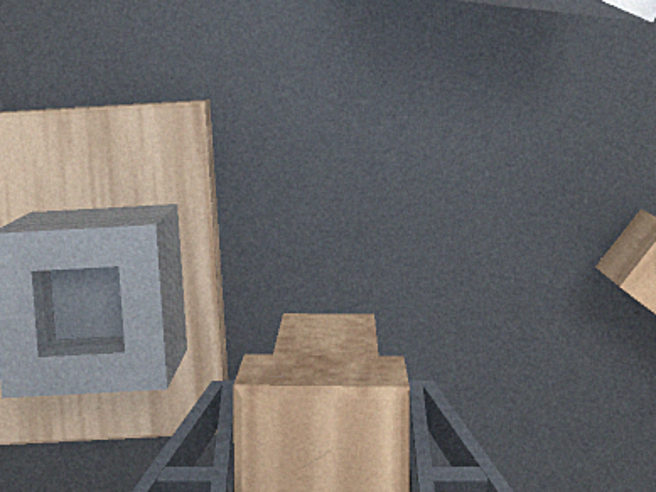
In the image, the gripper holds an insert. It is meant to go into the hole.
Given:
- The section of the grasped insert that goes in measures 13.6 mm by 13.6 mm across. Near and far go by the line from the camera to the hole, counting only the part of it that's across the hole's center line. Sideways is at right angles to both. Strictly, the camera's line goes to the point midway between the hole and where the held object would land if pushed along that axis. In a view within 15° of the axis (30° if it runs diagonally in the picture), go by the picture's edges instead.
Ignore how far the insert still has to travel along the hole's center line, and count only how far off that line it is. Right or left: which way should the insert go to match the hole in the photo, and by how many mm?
Left, 38.0 mm
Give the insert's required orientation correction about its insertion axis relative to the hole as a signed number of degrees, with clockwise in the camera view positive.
-3°
